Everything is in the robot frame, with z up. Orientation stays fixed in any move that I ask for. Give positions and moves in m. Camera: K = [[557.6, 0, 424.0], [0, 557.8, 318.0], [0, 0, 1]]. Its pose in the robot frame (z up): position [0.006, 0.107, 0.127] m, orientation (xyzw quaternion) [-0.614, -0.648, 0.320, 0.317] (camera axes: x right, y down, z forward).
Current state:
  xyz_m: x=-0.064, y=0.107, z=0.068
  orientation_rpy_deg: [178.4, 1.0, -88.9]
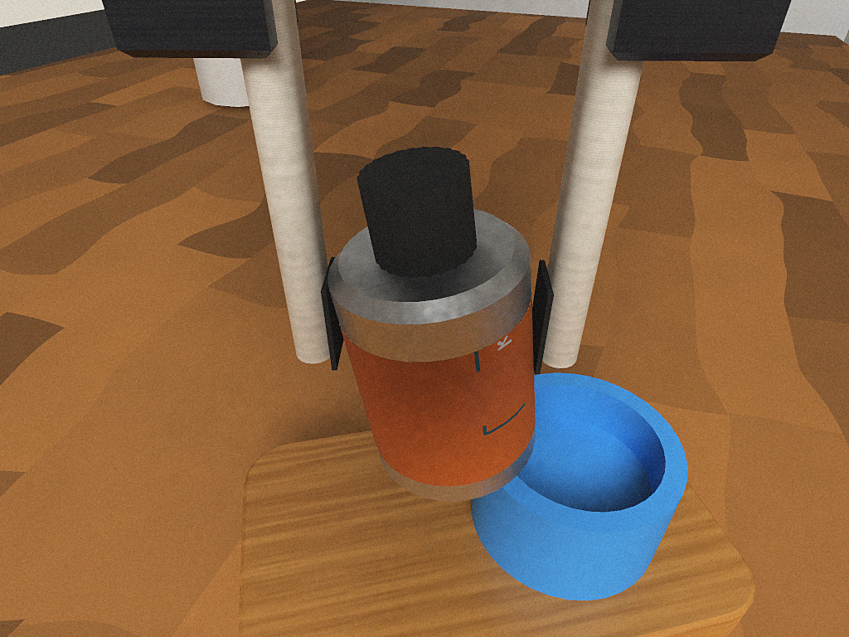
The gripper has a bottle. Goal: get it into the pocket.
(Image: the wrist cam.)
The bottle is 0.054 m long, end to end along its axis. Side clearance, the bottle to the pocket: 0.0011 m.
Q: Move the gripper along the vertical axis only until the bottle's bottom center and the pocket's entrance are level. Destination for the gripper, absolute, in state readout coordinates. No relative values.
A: x=-0.064, y=0.107, z=0.066
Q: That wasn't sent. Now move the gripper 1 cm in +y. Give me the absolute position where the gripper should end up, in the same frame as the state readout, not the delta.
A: x=-0.064, y=0.117, z=0.068
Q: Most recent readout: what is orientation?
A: [178.4, 1.0, -88.9]
